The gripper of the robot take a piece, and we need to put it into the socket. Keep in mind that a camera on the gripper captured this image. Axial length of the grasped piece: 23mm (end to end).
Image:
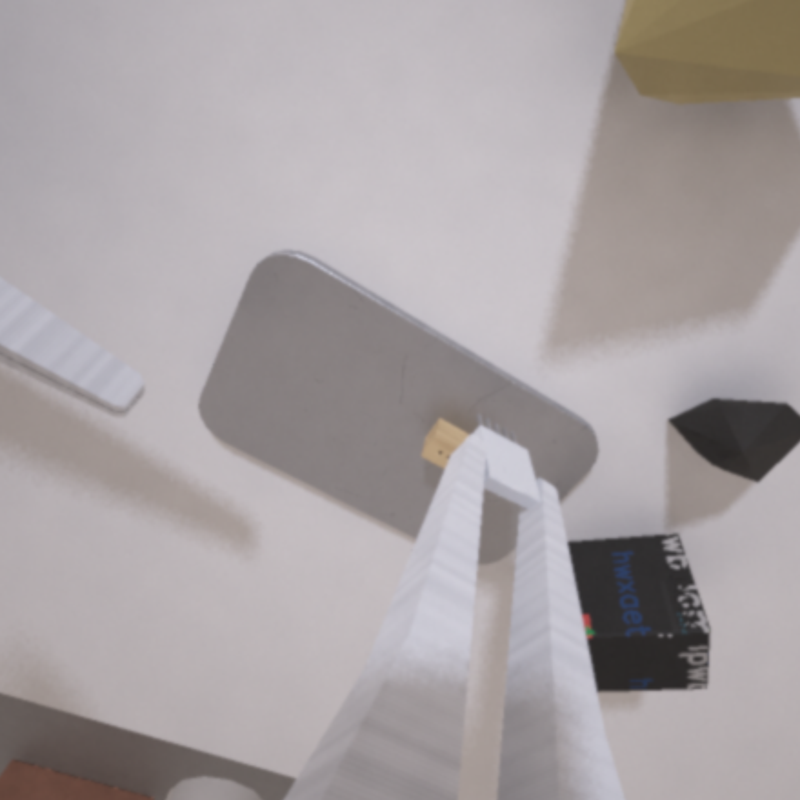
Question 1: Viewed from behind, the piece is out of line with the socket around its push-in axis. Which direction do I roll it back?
Counterclockwise
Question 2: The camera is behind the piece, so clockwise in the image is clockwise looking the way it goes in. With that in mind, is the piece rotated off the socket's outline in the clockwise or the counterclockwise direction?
It's rotated off in the clockwise direction.
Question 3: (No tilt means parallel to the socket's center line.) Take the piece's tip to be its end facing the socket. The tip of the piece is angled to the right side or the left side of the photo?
It is angled to the left side.
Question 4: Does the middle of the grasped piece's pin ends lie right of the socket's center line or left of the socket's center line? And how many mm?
8 mm right
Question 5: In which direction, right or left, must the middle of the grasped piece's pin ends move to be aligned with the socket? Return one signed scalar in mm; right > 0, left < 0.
-8
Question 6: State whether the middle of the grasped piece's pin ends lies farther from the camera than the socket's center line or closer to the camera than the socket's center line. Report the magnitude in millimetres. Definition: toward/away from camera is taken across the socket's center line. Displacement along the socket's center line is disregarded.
15 mm closer
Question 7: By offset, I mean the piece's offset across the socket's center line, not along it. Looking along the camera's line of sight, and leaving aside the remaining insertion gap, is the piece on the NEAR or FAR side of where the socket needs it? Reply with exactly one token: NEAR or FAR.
NEAR
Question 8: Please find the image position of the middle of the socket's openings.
(457, 462)
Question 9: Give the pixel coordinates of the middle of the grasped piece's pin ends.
(495, 424)
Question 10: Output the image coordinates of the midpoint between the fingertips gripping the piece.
(504, 467)
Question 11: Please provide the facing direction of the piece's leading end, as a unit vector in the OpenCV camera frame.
[-0.09, -0.59, 0.80]
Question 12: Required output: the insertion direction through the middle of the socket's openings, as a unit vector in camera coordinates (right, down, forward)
[0.08, -0.52, 0.85]
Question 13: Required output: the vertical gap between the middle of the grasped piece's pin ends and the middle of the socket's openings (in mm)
3
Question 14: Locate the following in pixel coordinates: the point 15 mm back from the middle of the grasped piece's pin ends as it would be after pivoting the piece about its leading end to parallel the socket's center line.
(493, 462)
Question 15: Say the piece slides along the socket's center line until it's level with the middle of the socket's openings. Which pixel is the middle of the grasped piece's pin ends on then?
(496, 417)
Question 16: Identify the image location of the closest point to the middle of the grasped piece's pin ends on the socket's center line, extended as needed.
(456, 469)
